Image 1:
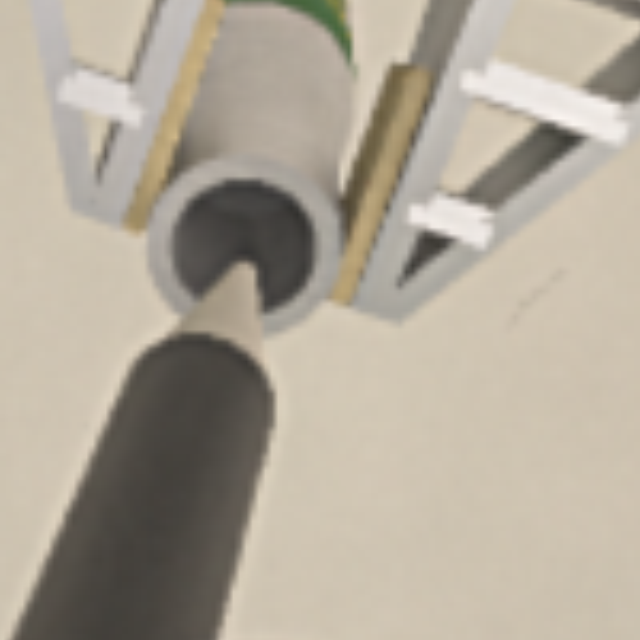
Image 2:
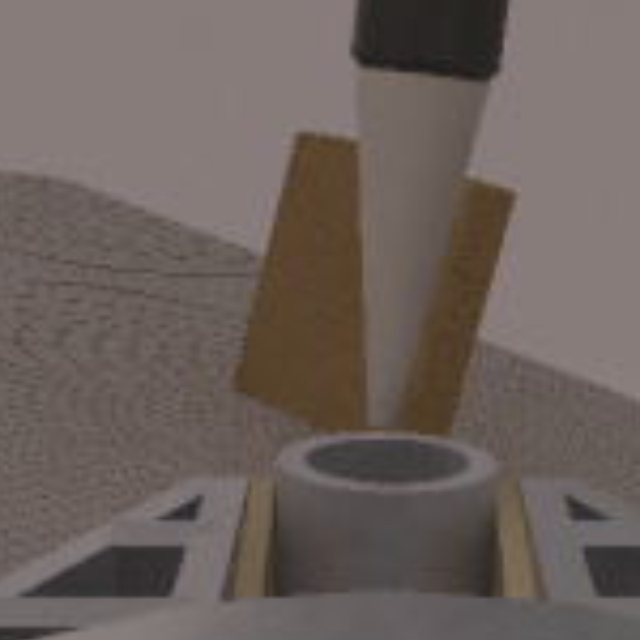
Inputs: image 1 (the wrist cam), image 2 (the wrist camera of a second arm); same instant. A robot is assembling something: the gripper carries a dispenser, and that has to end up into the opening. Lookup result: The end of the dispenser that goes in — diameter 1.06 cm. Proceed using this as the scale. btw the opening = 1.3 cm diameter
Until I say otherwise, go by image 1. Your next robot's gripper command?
Tilt the dispenser's tail end 5° right, pivoting on its tip. Move the dispenser 1.4 mm towards the camera. Then guide it straight in.
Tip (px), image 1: (243, 274)
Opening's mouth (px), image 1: (243, 248)
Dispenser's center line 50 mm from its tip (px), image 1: (153, 535)
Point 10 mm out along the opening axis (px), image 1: (240, 289)
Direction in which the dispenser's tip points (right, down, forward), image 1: [0.20, -0.36, 0.91]
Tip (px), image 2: (381, 424)
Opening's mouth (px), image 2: (387, 459)
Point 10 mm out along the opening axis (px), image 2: (390, 335)
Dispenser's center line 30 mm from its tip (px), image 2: (427, 46)
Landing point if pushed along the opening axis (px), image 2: (380, 455)
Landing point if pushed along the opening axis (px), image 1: (244, 264)
